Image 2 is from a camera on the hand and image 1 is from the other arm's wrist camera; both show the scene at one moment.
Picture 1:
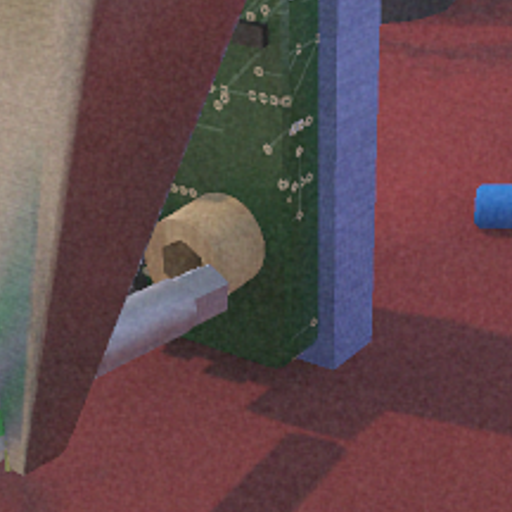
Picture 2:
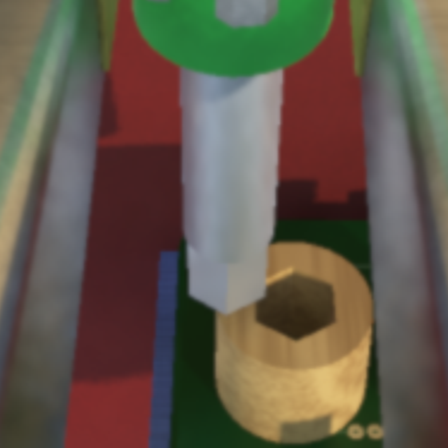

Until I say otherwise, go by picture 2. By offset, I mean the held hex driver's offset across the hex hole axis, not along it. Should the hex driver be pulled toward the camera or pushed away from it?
pulled

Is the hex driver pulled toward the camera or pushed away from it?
pushed

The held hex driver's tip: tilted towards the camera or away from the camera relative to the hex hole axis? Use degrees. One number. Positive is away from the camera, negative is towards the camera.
+7

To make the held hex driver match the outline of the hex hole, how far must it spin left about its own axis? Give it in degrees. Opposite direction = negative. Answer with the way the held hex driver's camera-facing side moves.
-1
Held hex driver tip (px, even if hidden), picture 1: (210, 289)
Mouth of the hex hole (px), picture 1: (182, 265)
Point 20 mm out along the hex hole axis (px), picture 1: (109, 313)
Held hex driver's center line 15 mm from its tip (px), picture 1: (155, 315)
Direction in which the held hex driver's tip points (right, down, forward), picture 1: [0.66, -0.39, 0.64]
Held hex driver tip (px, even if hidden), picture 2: (227, 279)
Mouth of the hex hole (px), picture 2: (294, 303)
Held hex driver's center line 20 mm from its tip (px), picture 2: (229, 164)
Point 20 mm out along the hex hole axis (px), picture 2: (303, 171)
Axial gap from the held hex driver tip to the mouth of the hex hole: 1.9 mm
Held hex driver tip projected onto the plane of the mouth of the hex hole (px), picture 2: (227, 291)
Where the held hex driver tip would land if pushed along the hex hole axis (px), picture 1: (217, 284)
